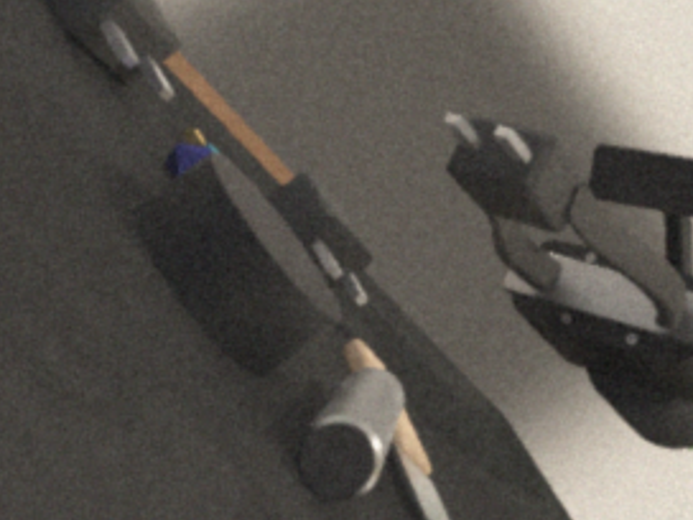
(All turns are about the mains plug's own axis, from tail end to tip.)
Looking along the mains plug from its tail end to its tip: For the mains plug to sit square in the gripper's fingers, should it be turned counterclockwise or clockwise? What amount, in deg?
2 degrees clockwise
